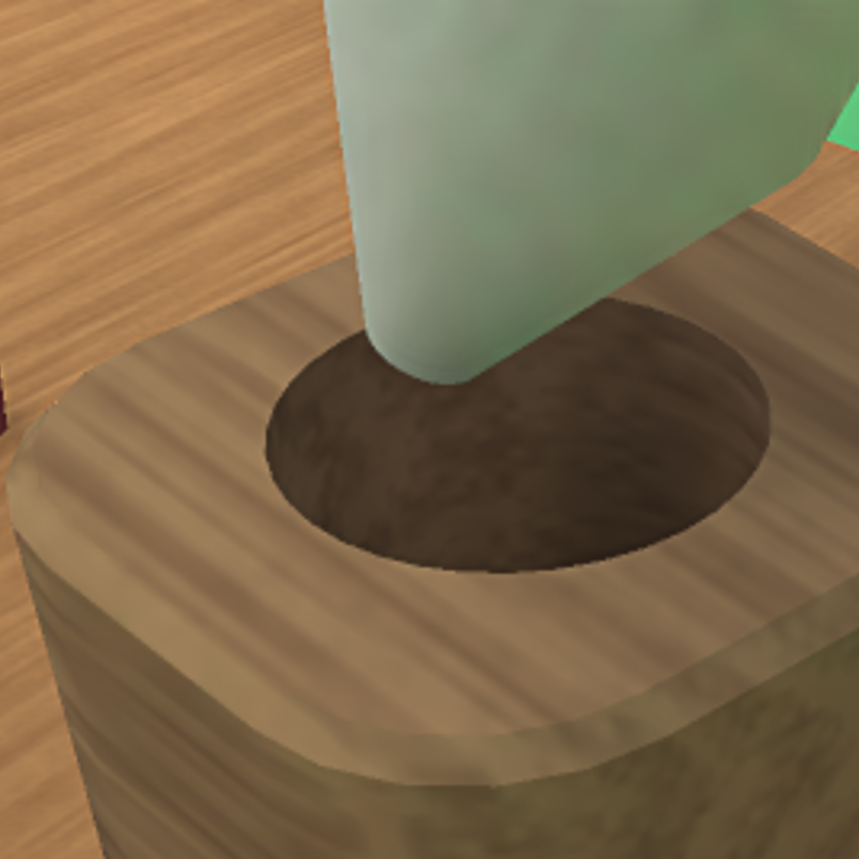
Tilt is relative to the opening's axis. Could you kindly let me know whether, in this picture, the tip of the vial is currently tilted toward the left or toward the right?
The tip is tilted toward the left.

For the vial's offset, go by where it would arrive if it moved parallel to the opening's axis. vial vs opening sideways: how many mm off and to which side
3.7 mm, left

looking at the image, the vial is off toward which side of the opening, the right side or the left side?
the left side

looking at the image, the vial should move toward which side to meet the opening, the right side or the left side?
the right side

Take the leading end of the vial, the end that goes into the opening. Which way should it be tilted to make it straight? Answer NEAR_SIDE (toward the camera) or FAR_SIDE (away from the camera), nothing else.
NEAR_SIDE

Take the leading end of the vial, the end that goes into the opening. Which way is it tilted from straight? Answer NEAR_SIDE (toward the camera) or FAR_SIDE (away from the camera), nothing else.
FAR_SIDE

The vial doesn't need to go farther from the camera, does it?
No, it doesn't.
